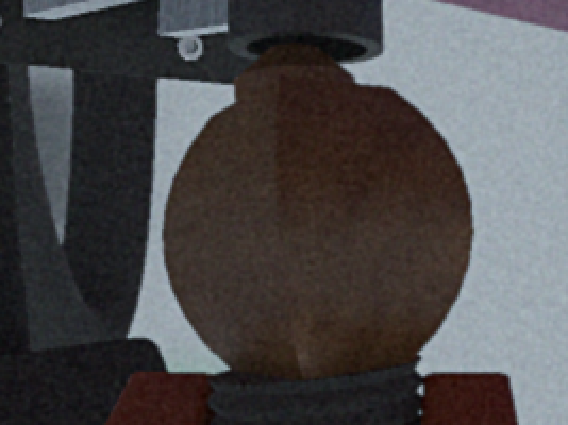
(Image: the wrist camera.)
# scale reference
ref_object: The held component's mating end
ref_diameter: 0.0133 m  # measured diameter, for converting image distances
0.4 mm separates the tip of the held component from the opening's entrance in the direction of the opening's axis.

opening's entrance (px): (307, 50)
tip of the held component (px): (293, 51)
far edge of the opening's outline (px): (307, 62)
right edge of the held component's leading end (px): (318, 50)
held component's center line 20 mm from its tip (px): (306, 230)
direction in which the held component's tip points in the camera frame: [-0.08, -1.00, 0.03]
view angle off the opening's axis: 77°
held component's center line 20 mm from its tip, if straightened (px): (297, 231)
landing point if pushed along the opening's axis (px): (292, 47)

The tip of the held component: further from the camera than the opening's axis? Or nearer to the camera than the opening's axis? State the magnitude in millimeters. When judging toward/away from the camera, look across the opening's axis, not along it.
nearer, 0.9 mm

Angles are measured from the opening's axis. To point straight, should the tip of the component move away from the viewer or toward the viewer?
toward
